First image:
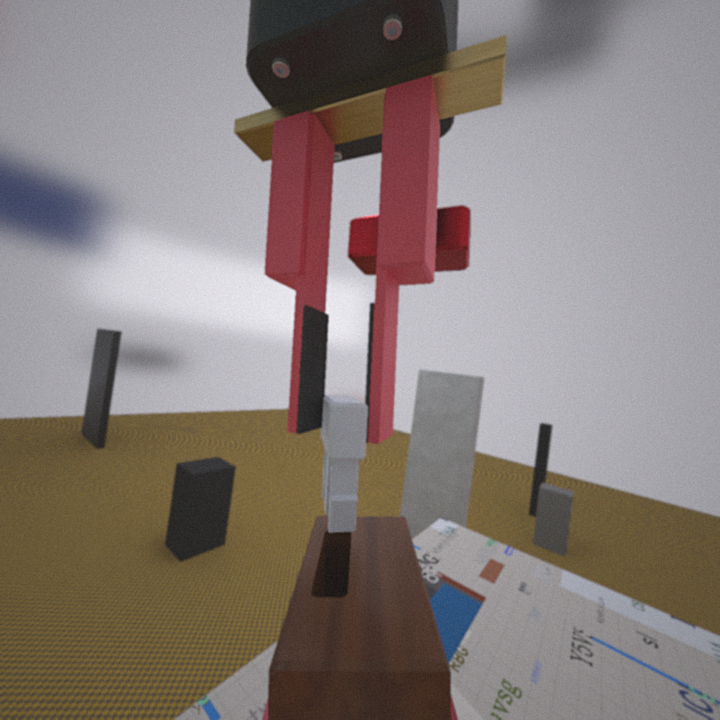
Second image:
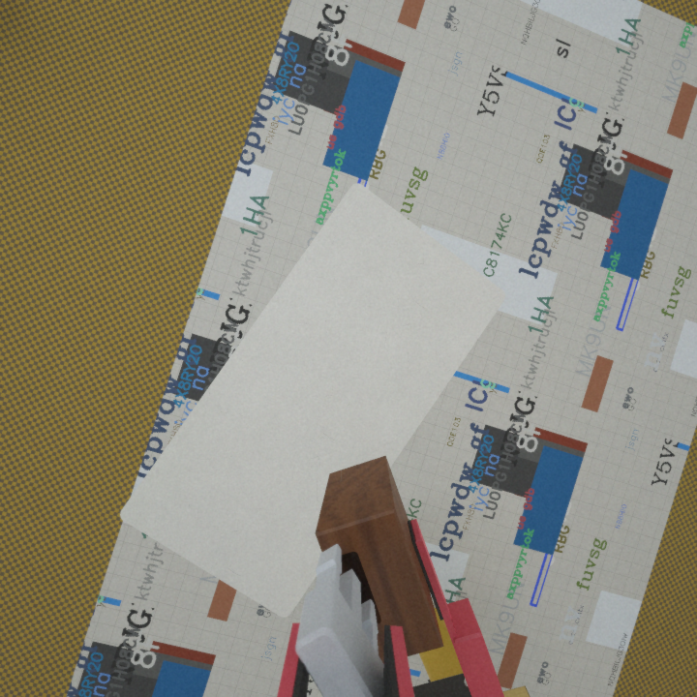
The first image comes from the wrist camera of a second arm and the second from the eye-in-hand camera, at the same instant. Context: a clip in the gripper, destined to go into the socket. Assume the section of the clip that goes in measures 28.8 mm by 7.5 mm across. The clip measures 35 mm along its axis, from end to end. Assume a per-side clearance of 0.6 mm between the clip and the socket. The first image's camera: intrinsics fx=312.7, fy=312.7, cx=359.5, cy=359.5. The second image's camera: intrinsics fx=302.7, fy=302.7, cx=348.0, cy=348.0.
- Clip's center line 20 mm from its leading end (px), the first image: (340, 446)
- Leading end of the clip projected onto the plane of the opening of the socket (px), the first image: (336, 536)
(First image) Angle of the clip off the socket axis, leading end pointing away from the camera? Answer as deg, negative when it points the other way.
-1
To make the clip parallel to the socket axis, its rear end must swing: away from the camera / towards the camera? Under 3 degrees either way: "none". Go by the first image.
none
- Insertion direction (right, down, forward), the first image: [0.00, 1.00, -0.03]
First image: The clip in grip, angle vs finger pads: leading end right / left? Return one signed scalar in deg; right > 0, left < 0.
0
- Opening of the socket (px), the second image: (358, 589)
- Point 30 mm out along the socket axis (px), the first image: (334, 449)
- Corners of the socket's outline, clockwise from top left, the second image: (335, 556), (356, 550), (382, 622), (361, 628)
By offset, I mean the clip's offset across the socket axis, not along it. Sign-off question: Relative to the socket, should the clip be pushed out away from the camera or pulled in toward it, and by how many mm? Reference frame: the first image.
In toward the camera, 11.2 mm
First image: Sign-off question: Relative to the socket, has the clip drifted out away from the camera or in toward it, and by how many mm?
Out away from the camera, 11.2 mm
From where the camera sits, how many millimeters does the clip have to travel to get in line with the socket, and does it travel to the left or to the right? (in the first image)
0.7 mm, to the left
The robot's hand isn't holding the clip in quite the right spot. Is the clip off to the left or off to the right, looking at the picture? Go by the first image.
It's off to the right.
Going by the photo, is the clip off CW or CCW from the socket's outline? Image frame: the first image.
It's off 11° CCW.
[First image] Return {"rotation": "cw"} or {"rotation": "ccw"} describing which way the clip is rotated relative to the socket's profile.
{"rotation": "ccw"}
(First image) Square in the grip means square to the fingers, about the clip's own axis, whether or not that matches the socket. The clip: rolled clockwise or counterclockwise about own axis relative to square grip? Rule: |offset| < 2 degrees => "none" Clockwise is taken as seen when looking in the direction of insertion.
Counterclockwise
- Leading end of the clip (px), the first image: (336, 511)
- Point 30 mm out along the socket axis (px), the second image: (357, 679)
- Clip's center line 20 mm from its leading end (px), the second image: (346, 633)
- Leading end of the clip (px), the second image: (347, 579)
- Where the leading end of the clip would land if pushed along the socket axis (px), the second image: (348, 563)
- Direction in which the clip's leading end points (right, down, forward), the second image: [0.01, -0.02, 1.00]
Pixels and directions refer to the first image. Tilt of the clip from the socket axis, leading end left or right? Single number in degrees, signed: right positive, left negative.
-3
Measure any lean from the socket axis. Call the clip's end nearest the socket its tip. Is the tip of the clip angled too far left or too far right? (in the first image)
Too far left
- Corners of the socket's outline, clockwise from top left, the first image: (325, 530), (351, 530), (347, 597), (309, 597)
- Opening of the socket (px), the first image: (334, 558)
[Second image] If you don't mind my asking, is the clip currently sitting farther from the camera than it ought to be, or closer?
closer
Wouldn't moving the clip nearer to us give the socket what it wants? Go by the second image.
No
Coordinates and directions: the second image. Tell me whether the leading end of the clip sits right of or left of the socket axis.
Left
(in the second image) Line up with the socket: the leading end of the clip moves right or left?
Right
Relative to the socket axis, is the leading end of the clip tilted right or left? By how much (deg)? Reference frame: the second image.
2 degrees left
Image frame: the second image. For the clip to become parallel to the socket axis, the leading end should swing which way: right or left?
Right
